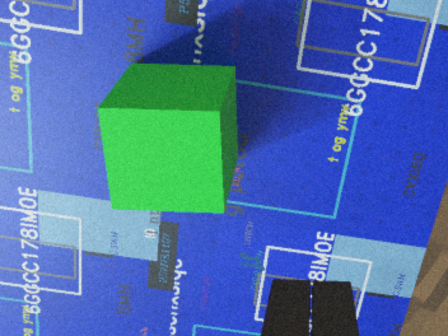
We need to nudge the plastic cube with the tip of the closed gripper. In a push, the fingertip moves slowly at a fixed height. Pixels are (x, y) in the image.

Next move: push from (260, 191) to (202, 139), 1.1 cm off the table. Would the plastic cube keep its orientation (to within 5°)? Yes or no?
Yes
